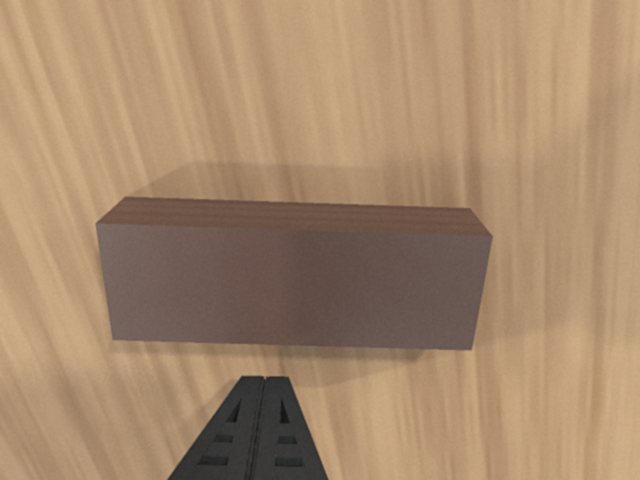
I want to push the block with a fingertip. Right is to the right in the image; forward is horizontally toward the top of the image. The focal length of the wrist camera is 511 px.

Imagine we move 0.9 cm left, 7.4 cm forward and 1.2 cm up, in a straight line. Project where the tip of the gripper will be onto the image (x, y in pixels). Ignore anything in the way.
(180, 72)

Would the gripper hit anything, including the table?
Yes

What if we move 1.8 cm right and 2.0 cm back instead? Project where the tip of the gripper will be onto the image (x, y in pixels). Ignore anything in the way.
(340, 463)

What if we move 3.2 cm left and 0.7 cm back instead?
(131, 425)

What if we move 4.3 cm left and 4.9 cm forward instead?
(33, 199)

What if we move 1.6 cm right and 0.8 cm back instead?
(332, 427)

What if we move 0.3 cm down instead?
(266, 391)

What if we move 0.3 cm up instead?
(264, 409)
